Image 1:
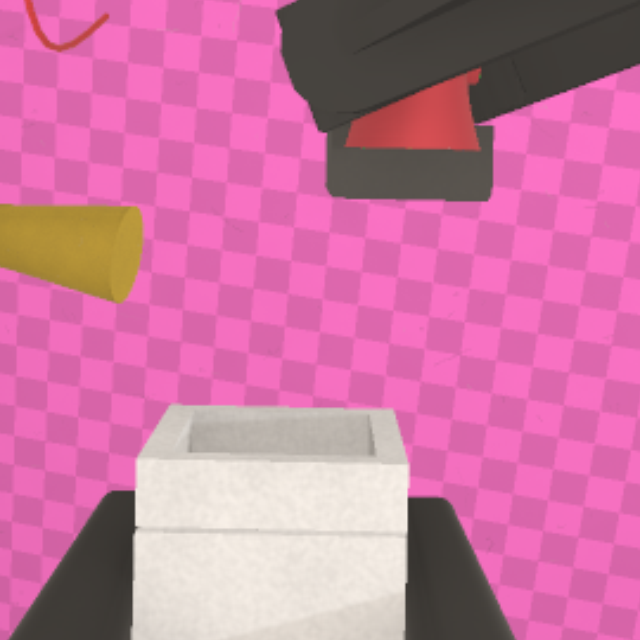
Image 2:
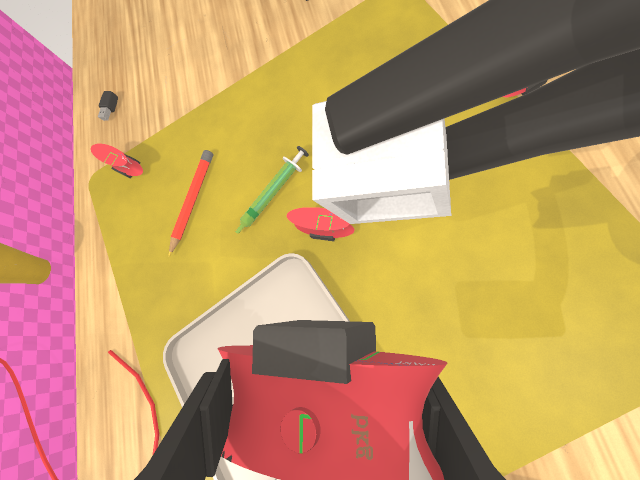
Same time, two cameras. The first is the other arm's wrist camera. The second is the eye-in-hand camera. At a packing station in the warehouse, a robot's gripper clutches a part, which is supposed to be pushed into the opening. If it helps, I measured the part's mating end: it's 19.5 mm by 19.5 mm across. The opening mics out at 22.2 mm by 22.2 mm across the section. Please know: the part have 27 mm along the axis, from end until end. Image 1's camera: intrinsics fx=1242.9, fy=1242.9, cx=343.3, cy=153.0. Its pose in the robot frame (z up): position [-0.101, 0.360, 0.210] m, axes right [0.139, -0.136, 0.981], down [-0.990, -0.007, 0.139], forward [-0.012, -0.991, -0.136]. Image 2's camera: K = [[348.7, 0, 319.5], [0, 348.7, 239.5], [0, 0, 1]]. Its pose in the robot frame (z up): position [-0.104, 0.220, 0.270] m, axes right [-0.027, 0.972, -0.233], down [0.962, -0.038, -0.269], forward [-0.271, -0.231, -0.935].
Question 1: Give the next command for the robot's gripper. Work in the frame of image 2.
Move the part 16.3 mm right and 10.7 mm away from the camera. Then push it straight in.
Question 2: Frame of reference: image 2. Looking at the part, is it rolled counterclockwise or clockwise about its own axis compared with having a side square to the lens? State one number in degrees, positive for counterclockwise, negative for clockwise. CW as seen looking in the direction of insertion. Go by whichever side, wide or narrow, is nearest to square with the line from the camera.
24
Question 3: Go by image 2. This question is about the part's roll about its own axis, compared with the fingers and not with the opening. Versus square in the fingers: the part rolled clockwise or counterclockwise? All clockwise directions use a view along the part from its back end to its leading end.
counterclockwise
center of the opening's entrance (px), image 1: (277, 431)
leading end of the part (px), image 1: (403, 197)
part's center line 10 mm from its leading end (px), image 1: (405, 119)
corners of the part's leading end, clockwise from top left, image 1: (328, 193), (465, 196), (487, 201), (334, 198)
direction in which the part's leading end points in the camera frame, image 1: [-0.03, 1.00, 0.00]
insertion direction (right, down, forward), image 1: [-0.03, 1.00, 0.00]
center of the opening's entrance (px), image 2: (388, 208)
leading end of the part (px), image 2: (318, 323)
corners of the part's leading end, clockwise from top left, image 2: (256, 325), (299, 319), (372, 322), (344, 328)
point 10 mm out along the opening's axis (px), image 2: (389, 248)
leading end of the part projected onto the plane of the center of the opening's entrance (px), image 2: (318, 198)
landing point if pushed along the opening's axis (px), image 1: (398, 412)
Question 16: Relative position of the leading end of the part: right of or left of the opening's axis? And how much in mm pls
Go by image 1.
right, 14.6 mm
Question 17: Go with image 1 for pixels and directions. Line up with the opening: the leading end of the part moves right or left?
left
